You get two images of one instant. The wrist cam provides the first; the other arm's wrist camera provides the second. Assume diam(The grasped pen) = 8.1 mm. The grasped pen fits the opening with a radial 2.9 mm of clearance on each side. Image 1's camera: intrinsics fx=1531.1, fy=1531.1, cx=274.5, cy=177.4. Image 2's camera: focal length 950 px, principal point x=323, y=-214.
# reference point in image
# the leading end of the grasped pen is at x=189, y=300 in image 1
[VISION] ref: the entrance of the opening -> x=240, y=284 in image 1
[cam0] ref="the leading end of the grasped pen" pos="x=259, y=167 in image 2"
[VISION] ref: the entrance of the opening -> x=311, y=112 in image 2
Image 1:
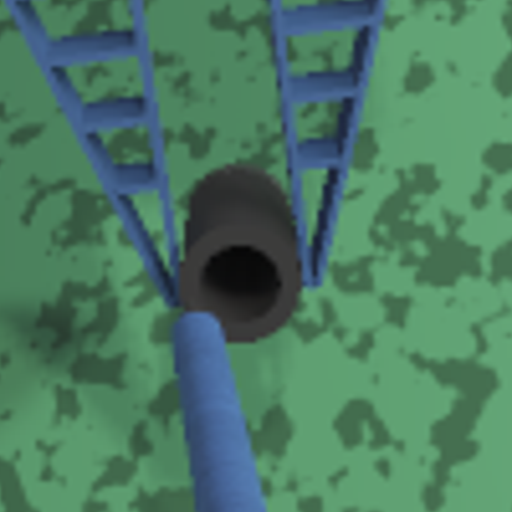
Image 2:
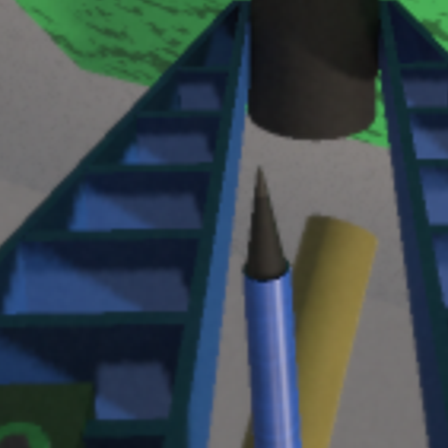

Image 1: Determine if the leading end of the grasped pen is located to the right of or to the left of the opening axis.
left

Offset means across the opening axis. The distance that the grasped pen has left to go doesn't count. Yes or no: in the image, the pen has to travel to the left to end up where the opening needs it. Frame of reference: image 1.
No

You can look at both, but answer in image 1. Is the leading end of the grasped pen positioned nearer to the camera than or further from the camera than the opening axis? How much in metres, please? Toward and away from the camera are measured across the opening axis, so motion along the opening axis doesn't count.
0.0004 m further

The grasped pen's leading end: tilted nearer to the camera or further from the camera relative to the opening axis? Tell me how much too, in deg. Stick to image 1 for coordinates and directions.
1° nearer

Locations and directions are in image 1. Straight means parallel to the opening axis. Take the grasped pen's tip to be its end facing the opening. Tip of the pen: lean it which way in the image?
Right

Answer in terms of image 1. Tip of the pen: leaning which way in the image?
Left

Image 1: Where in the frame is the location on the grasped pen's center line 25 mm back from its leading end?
x=199, y=352

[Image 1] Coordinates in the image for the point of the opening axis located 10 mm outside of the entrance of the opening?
x=240, y=301

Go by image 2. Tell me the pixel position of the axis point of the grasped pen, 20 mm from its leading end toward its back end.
x=266, y=279

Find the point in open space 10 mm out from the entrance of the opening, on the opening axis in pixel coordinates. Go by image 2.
x=310, y=170

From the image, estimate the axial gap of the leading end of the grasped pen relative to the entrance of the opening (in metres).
0.0093

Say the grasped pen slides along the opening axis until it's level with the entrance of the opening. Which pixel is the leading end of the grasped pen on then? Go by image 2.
x=261, y=113

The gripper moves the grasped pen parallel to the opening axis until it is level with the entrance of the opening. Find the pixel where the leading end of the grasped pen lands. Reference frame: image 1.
x=190, y=284

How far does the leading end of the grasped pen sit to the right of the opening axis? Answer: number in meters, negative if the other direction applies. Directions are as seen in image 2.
-0.0085

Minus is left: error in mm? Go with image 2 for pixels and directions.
-8.5 mm

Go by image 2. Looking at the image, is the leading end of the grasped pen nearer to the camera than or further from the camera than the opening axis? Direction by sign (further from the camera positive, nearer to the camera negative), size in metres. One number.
-0.0009
